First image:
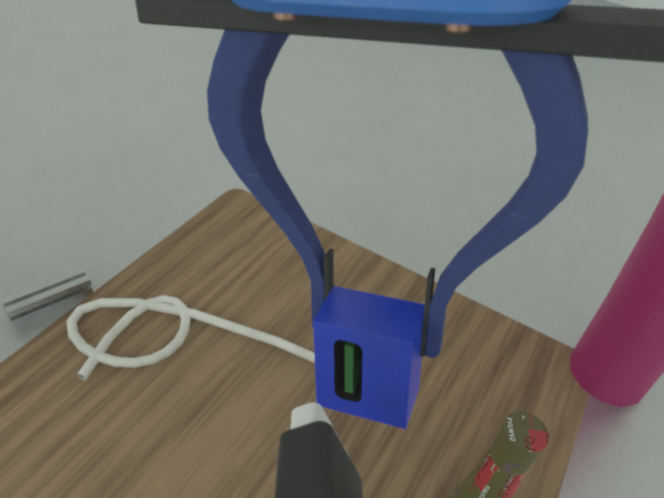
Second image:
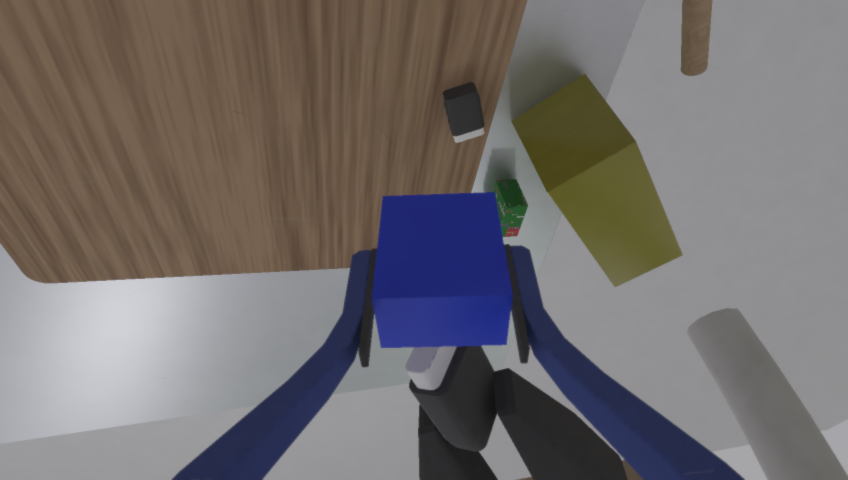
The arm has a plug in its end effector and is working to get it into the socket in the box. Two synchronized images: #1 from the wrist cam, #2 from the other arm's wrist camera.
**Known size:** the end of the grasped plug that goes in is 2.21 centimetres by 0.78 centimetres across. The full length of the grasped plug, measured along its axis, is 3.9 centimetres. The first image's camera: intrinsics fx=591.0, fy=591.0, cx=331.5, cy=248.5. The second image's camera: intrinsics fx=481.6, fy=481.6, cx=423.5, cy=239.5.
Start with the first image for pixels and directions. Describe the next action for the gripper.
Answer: Swing the plug's back end 18° to the left and 13° away from the viewer, pivoting on its leading end. Roll it 23° clockwise, as seen from its back end. Shift the plug 0.07 cm to the left and 0.19 cm toward the viewer. Then slide it straight in.
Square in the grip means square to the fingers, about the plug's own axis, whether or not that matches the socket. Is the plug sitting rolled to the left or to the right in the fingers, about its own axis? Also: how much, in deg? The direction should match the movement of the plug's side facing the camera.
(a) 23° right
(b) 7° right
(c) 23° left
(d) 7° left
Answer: c
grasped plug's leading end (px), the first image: (321, 436)
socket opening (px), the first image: (348, 372)
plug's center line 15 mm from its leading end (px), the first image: (321, 484)
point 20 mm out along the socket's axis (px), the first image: (322, 426)
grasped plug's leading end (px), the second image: (430, 338)
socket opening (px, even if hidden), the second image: (426, 293)
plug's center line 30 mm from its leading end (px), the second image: (468, 401)
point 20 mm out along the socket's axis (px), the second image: (429, 341)
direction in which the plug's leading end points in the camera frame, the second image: [-0.40, -0.75, -0.53]
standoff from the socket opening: 2.13 cm
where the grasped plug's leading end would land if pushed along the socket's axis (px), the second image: (426, 286)
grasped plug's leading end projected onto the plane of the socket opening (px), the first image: (348, 377)
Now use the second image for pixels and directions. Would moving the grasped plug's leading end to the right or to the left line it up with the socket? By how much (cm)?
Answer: left, 0.02 cm
